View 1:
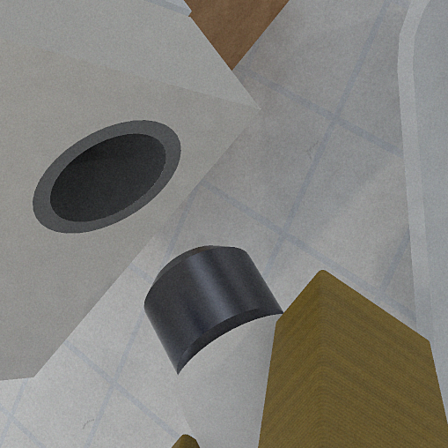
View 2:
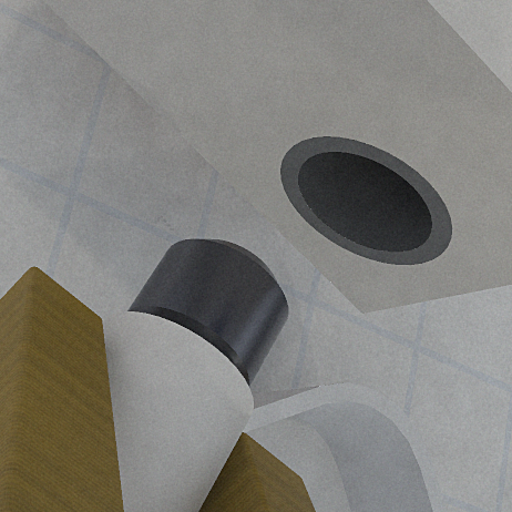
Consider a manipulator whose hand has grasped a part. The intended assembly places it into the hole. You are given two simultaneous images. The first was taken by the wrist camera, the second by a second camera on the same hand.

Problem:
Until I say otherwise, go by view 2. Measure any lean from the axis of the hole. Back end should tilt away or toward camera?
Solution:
away

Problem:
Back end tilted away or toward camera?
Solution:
toward

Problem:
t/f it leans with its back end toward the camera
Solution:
true

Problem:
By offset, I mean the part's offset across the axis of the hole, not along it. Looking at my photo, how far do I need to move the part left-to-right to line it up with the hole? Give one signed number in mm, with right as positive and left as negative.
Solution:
+7.7 mm

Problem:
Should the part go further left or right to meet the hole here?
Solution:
right

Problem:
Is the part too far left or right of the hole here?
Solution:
left

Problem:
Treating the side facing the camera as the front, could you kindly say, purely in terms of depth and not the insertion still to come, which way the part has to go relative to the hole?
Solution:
Toward the front

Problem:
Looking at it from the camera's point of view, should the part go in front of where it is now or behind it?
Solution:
front

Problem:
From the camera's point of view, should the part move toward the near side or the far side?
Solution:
Toward the near side.
